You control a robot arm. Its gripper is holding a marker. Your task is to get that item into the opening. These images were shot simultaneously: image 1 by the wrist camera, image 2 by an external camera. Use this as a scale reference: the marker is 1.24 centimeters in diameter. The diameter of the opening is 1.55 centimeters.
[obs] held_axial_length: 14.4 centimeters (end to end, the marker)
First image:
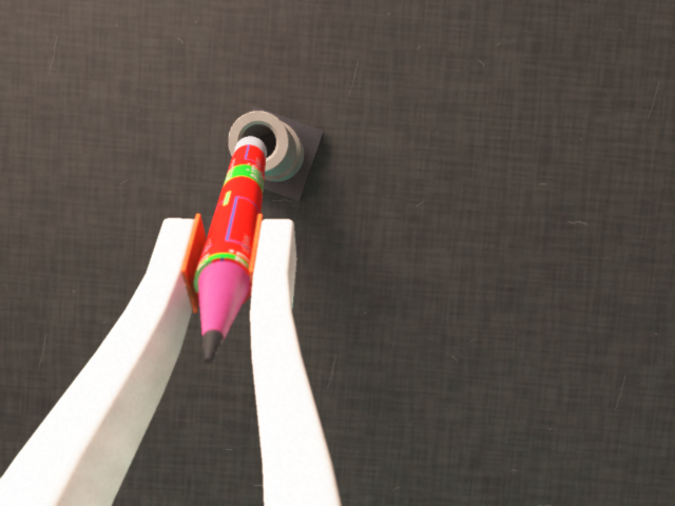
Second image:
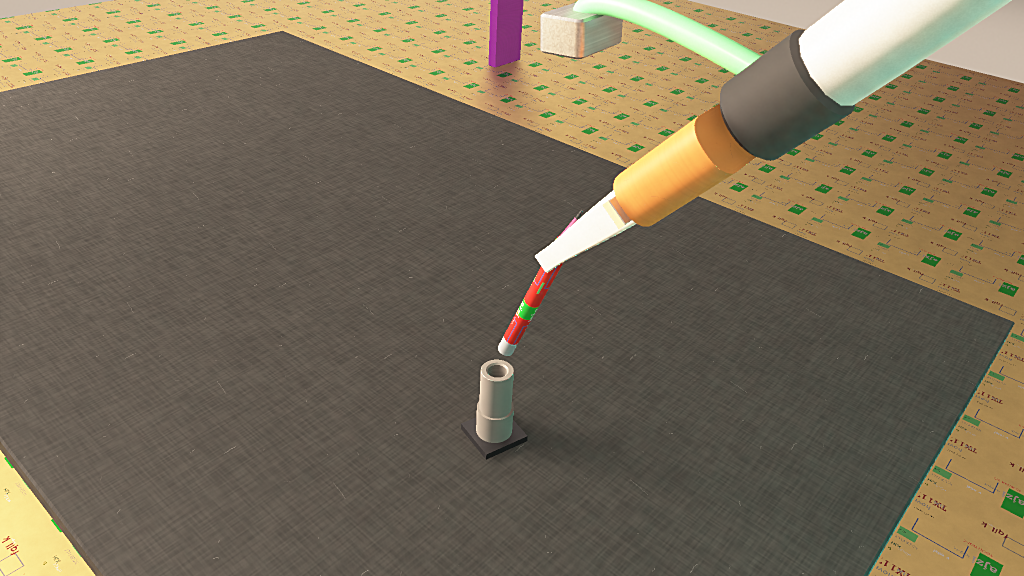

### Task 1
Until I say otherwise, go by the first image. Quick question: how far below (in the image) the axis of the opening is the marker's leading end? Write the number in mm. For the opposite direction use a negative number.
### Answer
+6.1

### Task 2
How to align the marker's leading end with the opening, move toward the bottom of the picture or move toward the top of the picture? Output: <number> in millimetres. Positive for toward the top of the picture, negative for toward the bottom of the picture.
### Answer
+6.1

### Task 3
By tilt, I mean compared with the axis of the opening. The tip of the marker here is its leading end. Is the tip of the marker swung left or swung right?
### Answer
It's swung left.

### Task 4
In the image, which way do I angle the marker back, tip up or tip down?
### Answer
Tip down

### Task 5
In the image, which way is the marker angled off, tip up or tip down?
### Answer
Tip up
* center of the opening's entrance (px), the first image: (258,141)
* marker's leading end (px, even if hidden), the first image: (251,151)
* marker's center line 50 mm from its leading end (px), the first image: (243,189)
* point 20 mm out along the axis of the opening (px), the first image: (250,136)
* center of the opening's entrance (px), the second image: (497,370)
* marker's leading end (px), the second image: (504,350)
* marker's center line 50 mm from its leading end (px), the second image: (529,307)
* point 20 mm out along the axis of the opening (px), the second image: (498,350)
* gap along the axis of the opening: 22.9 mm
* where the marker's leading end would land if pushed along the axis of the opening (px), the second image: (503,373)
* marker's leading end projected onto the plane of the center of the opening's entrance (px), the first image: (259,155)
